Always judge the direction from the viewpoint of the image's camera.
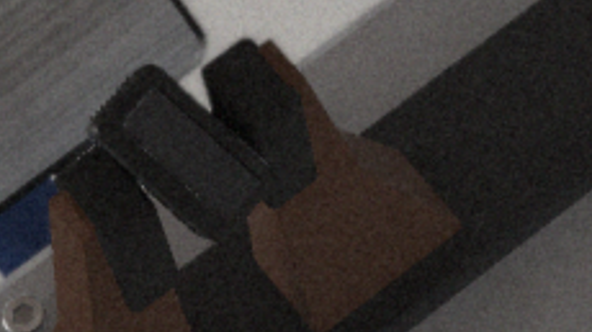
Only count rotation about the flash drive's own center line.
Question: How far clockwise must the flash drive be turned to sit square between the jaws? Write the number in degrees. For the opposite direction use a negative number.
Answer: 12
